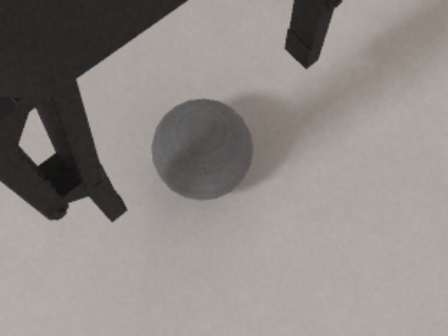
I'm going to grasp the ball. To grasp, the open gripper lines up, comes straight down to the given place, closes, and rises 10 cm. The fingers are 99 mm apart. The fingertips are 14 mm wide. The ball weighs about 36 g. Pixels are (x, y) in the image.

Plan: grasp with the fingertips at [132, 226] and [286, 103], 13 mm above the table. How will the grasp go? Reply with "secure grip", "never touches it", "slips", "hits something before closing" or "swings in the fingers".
secure grip
